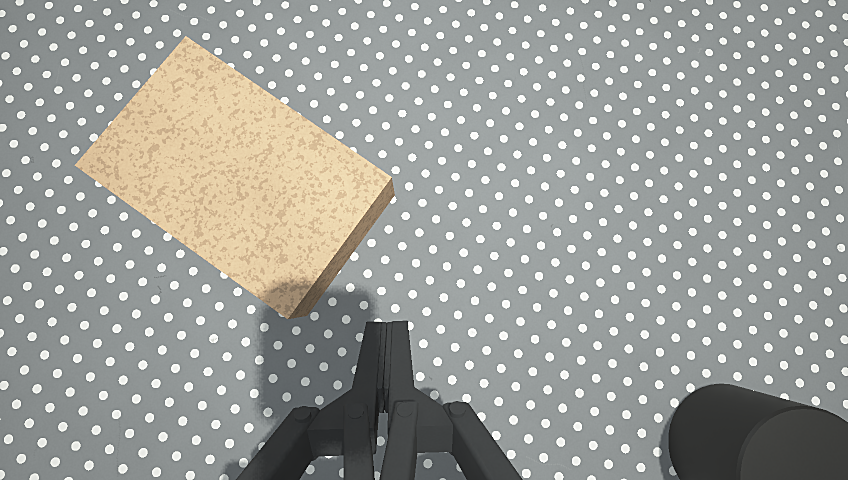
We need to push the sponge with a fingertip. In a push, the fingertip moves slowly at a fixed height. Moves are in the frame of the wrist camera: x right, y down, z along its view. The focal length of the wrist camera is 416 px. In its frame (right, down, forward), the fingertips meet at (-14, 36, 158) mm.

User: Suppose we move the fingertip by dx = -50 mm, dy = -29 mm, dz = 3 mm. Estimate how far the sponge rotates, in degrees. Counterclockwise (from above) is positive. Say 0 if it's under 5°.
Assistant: -18

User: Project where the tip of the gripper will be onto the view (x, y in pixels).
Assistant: (259, 256)

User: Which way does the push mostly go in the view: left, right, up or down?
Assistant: left

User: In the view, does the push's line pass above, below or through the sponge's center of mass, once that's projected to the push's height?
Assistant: Below it
